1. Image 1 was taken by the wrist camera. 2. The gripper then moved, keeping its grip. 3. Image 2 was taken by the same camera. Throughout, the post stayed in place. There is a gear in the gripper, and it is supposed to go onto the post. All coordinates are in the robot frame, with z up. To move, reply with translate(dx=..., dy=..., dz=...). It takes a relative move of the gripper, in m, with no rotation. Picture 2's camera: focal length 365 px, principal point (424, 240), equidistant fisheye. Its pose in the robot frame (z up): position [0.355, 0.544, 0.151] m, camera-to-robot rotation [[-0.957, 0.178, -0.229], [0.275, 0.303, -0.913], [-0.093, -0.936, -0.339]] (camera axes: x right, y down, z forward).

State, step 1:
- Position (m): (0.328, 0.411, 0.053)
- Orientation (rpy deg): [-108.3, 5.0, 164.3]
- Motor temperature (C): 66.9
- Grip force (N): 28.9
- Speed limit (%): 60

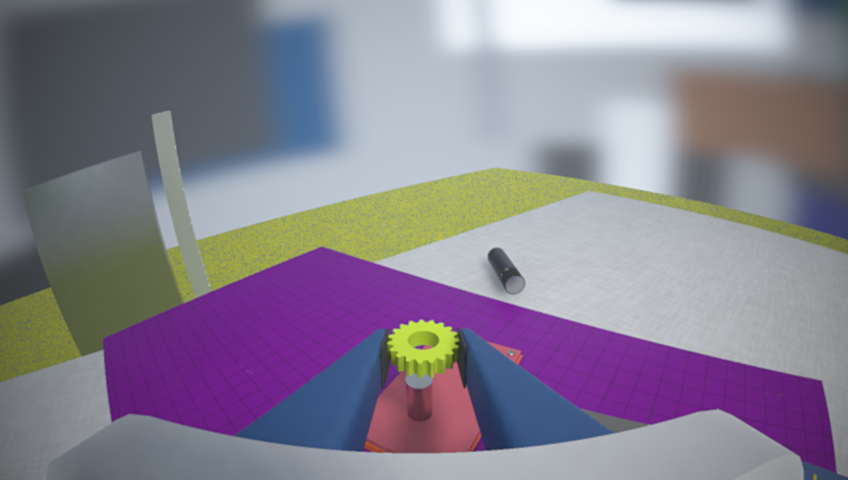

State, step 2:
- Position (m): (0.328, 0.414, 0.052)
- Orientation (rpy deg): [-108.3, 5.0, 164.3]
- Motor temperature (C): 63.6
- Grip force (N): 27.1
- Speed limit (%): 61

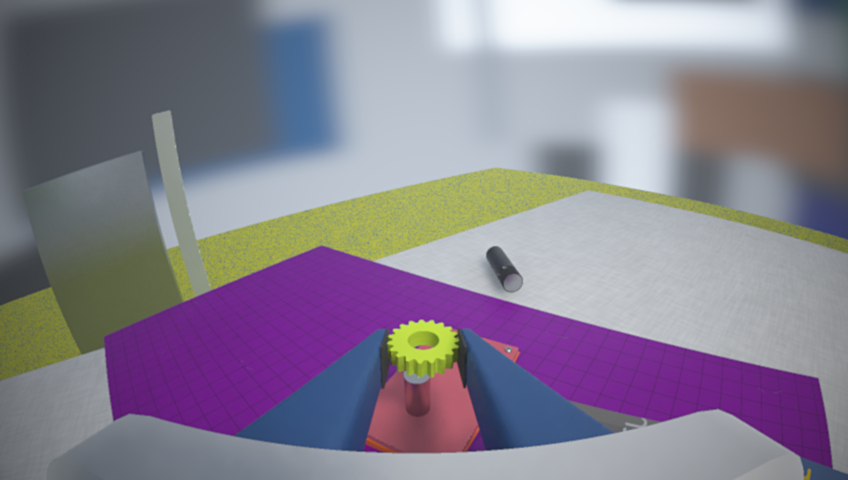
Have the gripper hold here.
translate(dx=0.000, dy=0.000, dz=0.000)
